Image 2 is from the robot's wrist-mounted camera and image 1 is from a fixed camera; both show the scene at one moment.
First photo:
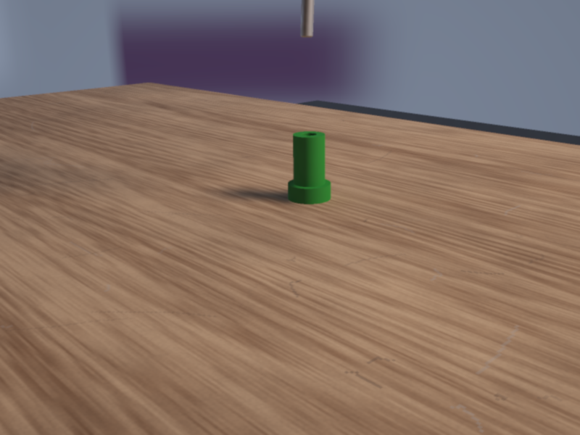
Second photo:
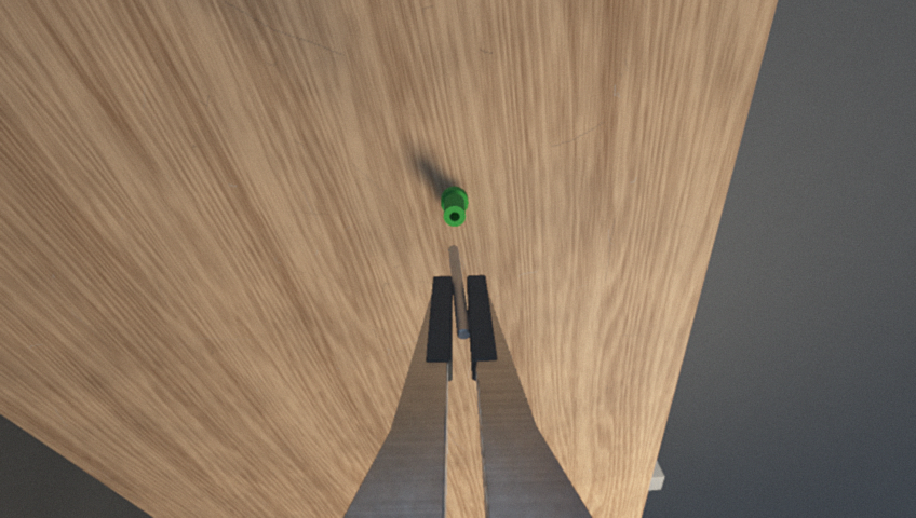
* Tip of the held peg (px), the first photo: (306, 37)
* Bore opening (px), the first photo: (308, 134)
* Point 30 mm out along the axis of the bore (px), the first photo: (308, 43)
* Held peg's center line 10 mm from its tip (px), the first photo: (307, 5)
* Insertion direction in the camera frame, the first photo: [0.01, 0.95, 0.31]
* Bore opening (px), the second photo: (454, 216)
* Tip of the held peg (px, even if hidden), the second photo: (453, 248)
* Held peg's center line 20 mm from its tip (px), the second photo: (456, 276)
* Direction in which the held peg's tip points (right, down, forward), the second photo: [-0.07, -0.52, 0.85]
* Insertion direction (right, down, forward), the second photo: [-0.01, -0.53, 0.85]
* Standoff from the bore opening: 32.0 mm
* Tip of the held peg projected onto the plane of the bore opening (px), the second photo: (453, 216)
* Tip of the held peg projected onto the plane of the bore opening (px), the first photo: (307, 134)

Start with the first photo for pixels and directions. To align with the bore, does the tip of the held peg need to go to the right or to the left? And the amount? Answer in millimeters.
0.6 mm right

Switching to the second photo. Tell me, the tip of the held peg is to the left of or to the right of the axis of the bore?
Left
